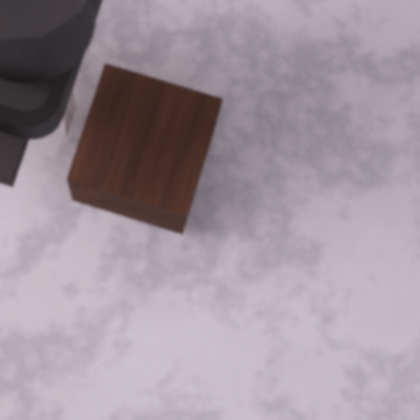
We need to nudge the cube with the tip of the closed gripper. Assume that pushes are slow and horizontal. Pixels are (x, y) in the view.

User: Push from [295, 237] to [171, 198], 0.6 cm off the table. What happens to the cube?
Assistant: It slides, and turns clockwise by about 10° (seen from above).
